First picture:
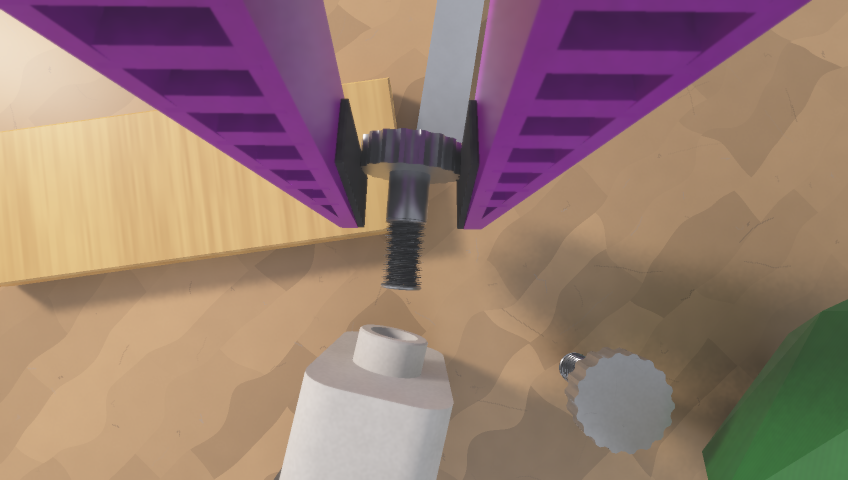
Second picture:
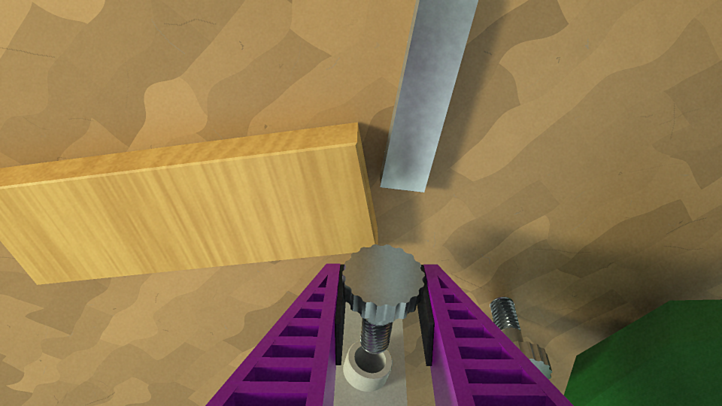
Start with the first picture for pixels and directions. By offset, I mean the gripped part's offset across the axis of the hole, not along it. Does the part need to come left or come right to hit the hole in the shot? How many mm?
Right, 1 mm
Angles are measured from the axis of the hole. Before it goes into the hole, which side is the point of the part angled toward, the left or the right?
It's angled toward the right.
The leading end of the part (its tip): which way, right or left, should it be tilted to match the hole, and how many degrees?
Left, 8.4°
